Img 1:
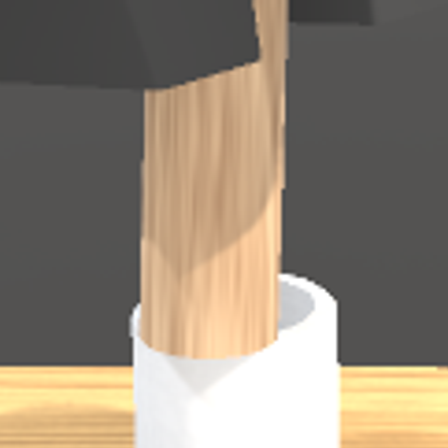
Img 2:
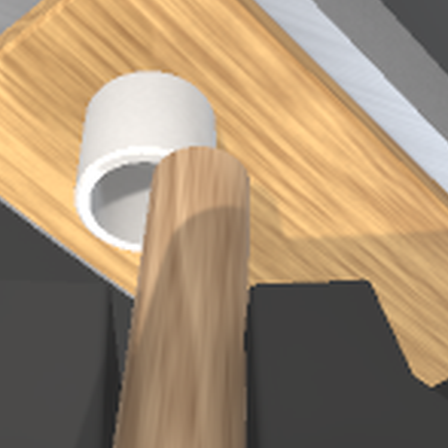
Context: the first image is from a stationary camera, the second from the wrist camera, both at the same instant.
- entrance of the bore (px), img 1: (234, 306)
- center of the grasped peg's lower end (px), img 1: (209, 334)
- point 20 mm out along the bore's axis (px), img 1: (228, 30)
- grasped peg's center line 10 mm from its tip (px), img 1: (212, 191)
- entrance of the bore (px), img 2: (146, 205)
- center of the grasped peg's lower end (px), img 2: (200, 183)
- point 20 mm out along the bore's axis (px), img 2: (139, 364)
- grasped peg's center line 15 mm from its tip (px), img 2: (191, 299)
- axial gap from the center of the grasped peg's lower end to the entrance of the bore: 0.5 mm
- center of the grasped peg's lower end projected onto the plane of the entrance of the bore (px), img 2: (200, 180)
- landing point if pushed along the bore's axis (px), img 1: (209, 341)

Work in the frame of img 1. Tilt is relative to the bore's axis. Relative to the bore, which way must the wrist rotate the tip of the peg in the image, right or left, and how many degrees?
Right, 3 degrees

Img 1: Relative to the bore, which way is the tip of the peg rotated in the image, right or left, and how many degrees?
Left, 3 degrees

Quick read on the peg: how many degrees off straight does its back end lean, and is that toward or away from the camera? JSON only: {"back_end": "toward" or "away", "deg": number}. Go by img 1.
{"back_end": "away", "deg": 3}

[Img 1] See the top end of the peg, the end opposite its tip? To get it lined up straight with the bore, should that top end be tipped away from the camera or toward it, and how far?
Toward the camera, 3 degrees.

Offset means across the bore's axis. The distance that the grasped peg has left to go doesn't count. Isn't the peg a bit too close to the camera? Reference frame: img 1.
Yes

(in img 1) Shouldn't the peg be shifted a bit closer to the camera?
No

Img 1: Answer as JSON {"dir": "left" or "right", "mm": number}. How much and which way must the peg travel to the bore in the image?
{"dir": "right", "mm": 1.8}
